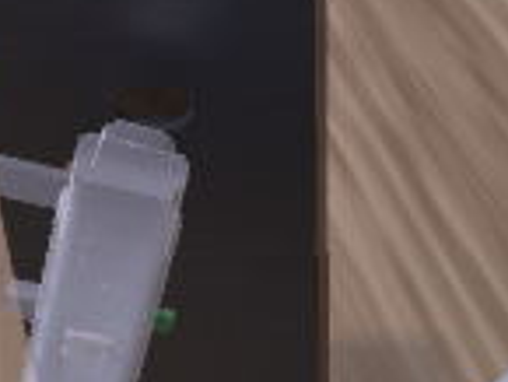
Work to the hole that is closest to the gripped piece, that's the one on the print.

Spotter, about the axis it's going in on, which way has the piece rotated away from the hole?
Clockwise

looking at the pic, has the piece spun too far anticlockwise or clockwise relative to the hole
clockwise

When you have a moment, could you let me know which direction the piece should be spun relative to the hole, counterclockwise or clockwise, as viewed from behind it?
Counterclockwise

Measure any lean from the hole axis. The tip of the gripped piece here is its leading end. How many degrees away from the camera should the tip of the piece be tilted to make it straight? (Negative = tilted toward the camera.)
-6°

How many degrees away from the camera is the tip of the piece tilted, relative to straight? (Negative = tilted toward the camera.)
6°

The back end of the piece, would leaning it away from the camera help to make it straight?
Yes

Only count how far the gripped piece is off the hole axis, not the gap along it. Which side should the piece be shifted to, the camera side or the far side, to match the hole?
The far side, 1.7 mm.

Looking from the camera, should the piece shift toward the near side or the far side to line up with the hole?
Far side

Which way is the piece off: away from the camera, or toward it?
toward
